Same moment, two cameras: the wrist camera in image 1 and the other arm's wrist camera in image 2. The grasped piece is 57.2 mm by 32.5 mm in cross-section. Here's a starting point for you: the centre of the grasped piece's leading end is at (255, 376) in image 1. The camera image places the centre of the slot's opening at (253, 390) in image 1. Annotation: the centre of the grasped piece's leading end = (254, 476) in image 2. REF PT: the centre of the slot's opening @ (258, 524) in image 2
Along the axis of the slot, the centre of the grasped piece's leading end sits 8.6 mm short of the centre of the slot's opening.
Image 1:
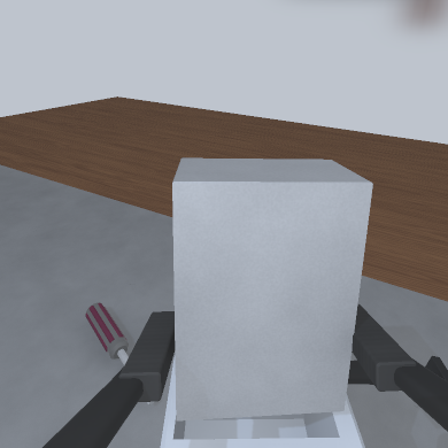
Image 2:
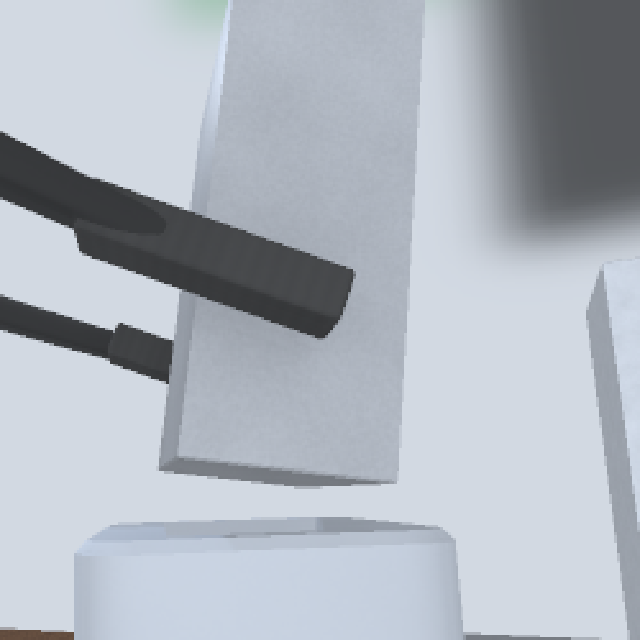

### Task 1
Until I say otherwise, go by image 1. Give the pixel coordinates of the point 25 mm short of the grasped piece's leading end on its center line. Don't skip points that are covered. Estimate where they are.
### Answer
(257, 319)

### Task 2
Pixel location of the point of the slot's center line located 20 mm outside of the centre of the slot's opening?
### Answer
(256, 353)

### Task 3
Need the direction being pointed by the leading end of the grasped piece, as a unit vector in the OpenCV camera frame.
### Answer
[-0.03, 0.97, 0.23]

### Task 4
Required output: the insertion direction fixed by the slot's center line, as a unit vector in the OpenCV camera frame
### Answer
[-0.03, 0.93, 0.36]

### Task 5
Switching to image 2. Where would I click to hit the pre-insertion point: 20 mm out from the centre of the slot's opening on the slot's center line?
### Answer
(253, 413)

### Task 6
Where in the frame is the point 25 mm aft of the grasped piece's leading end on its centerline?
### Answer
(267, 342)

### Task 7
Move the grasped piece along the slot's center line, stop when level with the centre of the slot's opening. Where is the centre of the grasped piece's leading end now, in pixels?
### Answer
(256, 524)

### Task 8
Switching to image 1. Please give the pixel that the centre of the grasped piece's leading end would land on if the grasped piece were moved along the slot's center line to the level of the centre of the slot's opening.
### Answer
(253, 391)

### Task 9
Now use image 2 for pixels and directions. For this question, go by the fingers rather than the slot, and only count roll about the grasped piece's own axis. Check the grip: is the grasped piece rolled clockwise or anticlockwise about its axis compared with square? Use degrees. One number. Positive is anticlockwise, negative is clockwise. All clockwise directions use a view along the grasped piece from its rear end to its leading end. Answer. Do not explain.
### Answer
3

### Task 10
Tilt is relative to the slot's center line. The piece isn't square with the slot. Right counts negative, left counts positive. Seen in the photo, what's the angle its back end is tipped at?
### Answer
-8°

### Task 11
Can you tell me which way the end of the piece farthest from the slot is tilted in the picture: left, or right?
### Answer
Right

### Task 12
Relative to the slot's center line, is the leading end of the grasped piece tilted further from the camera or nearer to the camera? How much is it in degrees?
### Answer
Nearer, 1°

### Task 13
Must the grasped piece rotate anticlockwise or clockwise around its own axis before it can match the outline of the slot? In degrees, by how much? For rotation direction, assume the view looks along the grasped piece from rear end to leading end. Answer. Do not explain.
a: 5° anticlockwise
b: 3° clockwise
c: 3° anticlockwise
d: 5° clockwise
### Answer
b

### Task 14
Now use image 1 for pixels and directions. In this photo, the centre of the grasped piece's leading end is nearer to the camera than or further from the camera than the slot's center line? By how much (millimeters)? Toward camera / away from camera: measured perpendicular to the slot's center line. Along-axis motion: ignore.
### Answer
Nearer, 0.4 mm
